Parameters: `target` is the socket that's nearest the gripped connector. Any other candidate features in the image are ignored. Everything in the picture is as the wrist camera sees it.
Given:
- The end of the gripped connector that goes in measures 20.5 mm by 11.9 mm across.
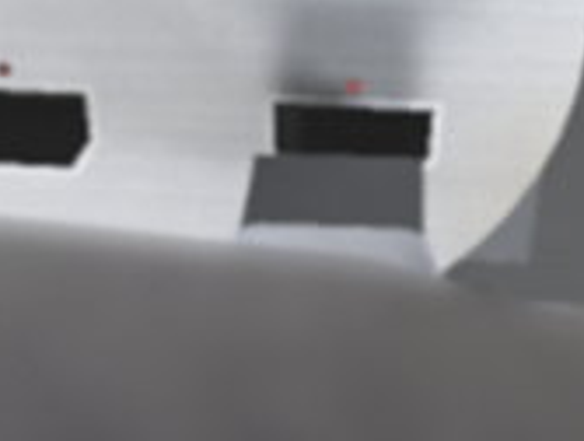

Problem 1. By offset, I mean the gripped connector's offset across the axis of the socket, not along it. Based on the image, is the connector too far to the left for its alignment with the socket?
Yes
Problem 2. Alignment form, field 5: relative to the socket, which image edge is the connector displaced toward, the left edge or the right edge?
Left edge
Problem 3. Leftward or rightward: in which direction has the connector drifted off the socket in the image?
Leftward
